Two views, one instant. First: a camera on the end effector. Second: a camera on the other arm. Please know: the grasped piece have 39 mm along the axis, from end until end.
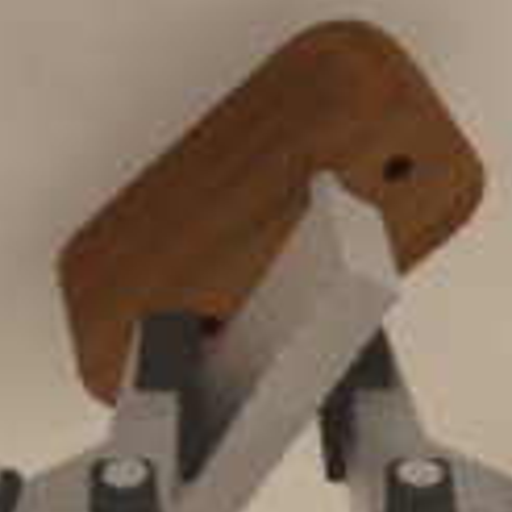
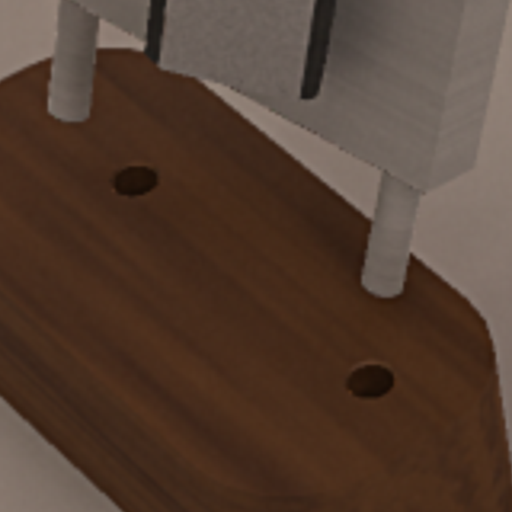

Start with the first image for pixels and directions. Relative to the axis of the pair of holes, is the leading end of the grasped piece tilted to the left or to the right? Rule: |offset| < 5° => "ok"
Right
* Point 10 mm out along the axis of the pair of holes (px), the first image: (318, 296)
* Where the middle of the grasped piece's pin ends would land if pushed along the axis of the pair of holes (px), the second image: (228, 223)
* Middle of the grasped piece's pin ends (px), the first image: (255, 285)
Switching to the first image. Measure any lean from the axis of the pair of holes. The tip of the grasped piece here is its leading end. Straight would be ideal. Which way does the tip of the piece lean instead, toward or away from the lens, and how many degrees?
Away from the lens, 20°
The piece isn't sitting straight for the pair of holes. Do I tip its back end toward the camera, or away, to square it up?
Away
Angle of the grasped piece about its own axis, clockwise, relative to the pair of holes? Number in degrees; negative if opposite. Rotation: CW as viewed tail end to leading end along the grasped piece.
-16
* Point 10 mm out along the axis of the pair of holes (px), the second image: (230, 200)
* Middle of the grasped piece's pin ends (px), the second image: (222, 202)
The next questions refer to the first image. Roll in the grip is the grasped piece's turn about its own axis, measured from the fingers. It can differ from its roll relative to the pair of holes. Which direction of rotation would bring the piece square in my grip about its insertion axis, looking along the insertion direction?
Counterclockwise
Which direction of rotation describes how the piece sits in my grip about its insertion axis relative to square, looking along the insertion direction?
Clockwise
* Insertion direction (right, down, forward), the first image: [-0.26, -0.67, 0.69]
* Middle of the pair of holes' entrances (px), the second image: (249, 276)
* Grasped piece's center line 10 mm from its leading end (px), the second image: (235, 113)
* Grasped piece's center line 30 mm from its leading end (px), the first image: (261, 395)
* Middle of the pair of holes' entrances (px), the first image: (299, 251)
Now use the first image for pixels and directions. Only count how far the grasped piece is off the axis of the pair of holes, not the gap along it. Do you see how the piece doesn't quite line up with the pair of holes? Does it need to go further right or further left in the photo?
It needs to go further right.
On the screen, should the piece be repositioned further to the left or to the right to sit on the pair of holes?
It should be repositioned further to the right.
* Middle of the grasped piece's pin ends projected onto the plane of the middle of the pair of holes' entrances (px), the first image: (250, 273)
